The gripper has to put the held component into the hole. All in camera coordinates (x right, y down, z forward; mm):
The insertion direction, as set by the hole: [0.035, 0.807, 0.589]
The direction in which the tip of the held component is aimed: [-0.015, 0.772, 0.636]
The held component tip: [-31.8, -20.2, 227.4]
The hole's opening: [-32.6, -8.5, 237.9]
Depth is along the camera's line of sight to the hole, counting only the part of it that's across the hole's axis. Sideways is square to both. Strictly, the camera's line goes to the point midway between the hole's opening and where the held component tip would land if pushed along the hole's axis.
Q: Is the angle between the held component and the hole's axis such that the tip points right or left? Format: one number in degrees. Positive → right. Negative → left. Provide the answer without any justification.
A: -2
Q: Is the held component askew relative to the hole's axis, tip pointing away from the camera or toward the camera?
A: away
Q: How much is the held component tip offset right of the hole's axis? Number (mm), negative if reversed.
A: 1
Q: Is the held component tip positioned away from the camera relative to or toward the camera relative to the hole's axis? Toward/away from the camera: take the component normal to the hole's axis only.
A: toward
